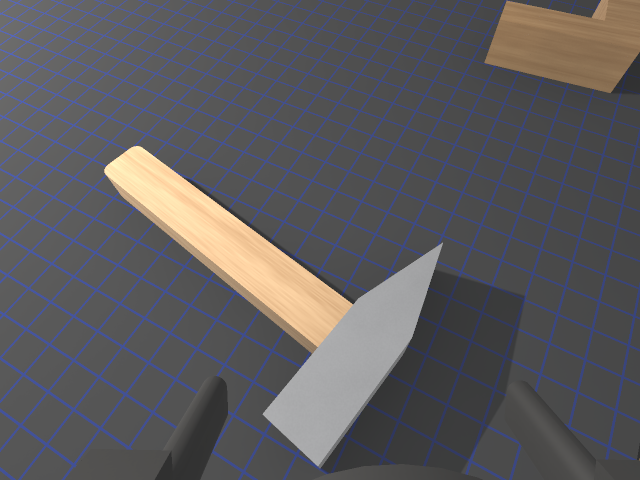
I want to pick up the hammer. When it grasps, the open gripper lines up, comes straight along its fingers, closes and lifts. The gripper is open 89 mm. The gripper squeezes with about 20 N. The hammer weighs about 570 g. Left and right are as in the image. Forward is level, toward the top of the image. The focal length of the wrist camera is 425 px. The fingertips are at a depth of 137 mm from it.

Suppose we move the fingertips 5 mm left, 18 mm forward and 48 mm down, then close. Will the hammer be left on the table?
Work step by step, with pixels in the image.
Open fingertips: (243, 375) and (444, 378)
Their height above the table: 9 mm
Way in: clear.
The fingers overlap it by 31 mm from their tips.
Width at the pads: 49 mm
Once gripped, the pads press on it head-on.
Weight: about 570 g
Center of mass: (343, 346)
The pads can hold that.
Answer: No.
